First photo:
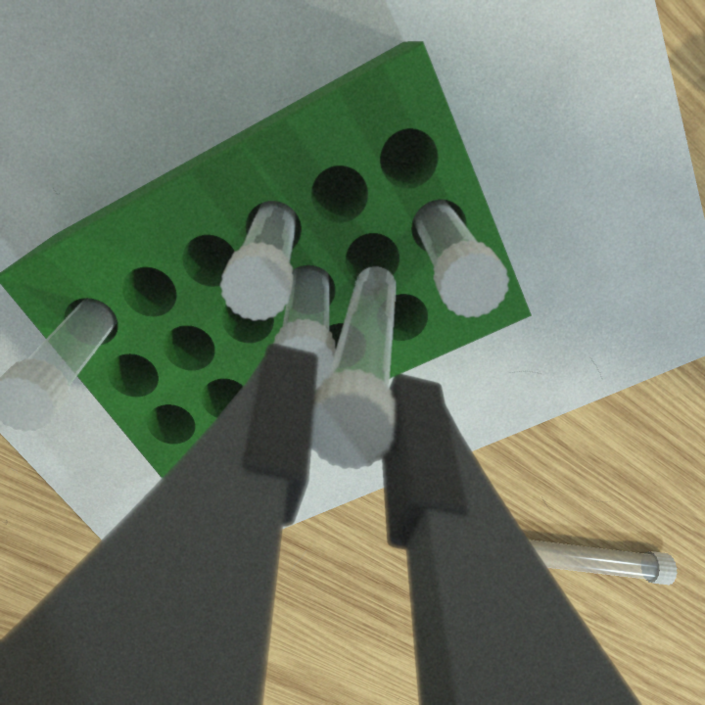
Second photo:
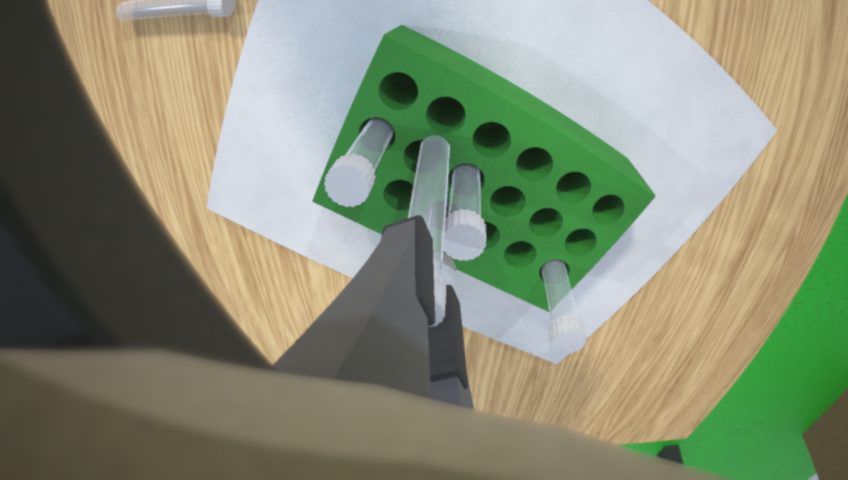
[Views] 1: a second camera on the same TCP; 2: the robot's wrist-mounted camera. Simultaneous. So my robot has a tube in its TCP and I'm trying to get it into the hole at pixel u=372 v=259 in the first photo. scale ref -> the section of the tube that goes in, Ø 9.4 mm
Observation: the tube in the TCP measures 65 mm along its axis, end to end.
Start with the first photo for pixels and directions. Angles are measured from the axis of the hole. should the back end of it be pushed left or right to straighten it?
right
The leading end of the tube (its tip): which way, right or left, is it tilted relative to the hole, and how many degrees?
Right, 6°
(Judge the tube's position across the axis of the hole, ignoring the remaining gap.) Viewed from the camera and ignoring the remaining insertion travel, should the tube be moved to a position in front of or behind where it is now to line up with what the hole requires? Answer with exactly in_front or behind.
in_front
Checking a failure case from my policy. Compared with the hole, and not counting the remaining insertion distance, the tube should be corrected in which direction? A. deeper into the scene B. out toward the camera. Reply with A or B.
B
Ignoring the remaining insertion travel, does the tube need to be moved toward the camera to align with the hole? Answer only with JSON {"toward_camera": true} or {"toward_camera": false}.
{"toward_camera": true}
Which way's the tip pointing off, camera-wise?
Away from the camera.
